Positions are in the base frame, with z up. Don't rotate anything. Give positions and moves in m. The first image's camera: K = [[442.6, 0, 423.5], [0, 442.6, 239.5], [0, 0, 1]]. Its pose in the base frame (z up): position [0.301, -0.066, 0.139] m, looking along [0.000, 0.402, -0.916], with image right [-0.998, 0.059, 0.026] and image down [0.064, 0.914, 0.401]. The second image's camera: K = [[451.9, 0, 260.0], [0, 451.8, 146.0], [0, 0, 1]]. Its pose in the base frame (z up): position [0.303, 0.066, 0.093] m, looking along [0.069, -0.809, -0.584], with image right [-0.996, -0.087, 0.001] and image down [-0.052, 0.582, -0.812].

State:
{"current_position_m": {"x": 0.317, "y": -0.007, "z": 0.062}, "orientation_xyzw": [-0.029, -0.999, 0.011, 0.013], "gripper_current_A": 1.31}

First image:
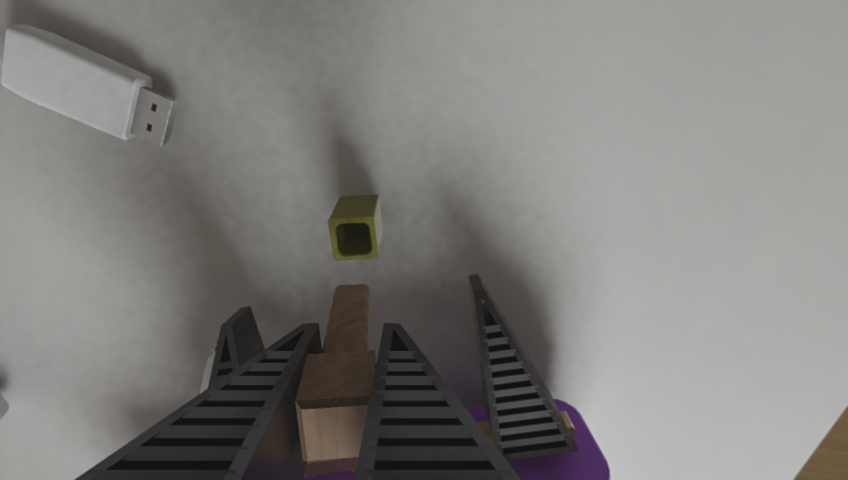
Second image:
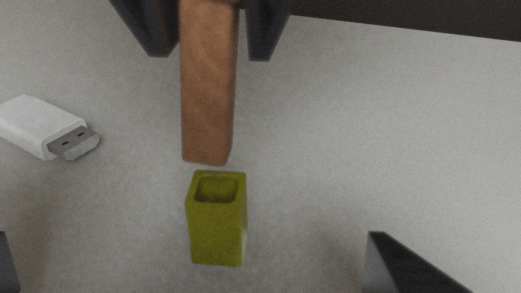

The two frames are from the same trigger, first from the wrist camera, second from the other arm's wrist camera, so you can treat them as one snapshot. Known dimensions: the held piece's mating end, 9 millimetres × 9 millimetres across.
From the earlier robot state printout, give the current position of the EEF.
{"x": 0.317, "y": -0.007, "z": 0.062}
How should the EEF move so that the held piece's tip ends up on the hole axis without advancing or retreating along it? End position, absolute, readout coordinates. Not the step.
{"x": 0.318, "y": -0.017, "z": 0.062}
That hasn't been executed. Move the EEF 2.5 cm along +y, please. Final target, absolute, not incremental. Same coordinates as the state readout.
{"x": 0.317, "y": 0.018, "z": 0.062}
